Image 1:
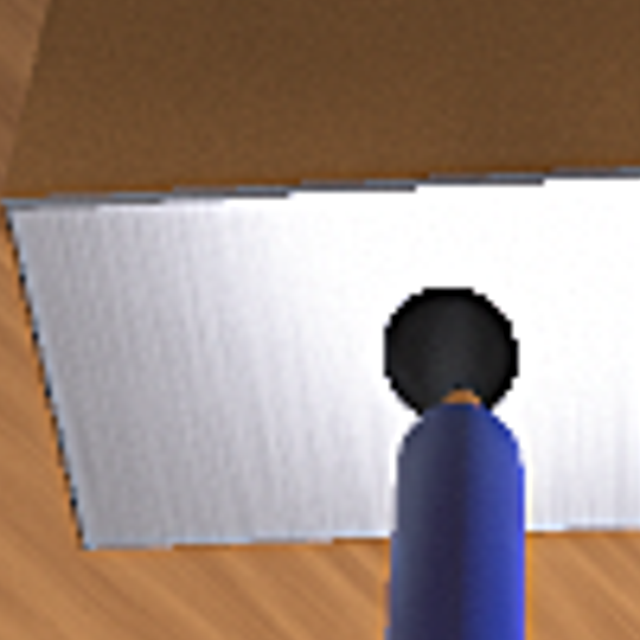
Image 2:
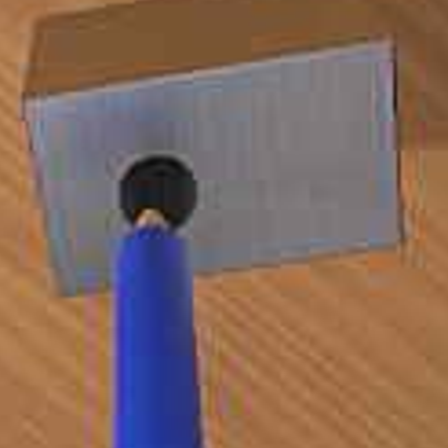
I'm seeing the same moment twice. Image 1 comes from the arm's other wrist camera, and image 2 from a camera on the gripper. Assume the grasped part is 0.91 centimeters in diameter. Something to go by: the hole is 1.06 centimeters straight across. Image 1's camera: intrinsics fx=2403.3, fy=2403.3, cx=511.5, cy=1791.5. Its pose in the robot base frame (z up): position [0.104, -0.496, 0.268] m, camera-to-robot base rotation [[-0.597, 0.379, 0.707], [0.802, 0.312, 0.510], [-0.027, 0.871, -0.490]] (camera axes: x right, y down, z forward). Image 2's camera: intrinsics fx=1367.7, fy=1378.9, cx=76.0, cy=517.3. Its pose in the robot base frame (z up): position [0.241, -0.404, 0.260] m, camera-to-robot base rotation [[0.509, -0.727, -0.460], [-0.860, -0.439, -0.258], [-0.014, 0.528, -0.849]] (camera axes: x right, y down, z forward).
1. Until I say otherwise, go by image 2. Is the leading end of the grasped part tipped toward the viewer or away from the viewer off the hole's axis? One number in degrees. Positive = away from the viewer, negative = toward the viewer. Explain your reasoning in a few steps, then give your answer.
If it were straight, the grasped part would be seen about 19° from end-on
It's seen about 28° from end-on
Its rear end leans 28 - 19 = 9° away from the viewer, so its leading end points toward the viewer
=> -9
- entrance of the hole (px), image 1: (450,355)
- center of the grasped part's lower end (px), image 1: (462,390)
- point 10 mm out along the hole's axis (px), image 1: (444,434)
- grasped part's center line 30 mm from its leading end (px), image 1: (456,583)
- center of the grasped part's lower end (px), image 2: (150,207)
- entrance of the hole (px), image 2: (158,195)
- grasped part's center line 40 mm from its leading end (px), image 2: (156,387)
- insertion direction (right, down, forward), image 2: [0.01, -0.53, 0.85]
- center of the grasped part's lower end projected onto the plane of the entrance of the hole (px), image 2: (149,195)
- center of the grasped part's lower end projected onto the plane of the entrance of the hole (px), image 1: (464,357)
